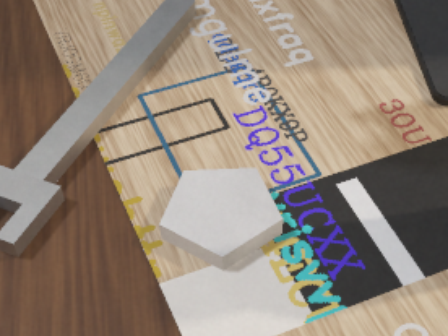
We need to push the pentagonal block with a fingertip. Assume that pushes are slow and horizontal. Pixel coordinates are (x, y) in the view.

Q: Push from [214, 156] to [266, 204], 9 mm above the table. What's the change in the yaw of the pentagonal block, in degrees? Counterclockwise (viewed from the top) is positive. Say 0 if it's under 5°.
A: -39
